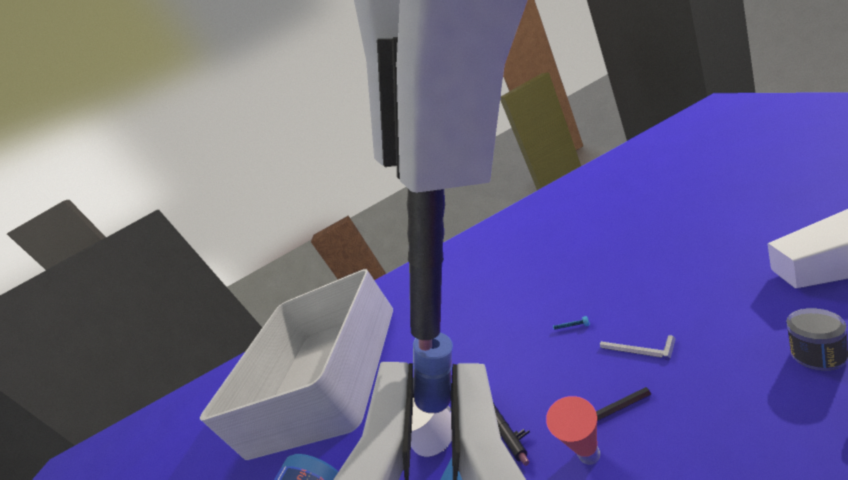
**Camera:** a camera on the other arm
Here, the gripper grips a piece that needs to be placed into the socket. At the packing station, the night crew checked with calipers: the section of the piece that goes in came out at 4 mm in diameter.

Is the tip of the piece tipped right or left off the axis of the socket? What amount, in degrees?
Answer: 0 degrees
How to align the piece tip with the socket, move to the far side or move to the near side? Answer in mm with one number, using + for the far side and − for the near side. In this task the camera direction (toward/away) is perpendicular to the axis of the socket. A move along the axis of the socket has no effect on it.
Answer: +4
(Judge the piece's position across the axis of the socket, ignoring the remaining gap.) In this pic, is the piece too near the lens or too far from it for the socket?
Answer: Too near
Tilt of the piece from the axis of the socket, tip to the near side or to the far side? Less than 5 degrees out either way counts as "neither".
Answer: neither
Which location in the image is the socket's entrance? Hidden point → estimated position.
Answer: [432, 343]
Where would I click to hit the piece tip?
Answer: [425, 346]
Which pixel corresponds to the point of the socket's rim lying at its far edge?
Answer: [432, 338]
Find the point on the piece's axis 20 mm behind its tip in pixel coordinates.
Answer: [425, 291]
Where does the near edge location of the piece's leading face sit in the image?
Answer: [425, 351]
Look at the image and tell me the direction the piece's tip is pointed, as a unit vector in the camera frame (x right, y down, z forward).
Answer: [-0.01, 0.89, 0.45]
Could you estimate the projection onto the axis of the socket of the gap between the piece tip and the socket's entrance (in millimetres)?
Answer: 2 mm
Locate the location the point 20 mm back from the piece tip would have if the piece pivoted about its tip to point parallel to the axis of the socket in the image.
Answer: [425, 290]
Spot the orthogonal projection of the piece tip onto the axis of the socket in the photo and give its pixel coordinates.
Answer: [432, 337]
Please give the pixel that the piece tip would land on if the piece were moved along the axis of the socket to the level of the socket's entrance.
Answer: [425, 352]
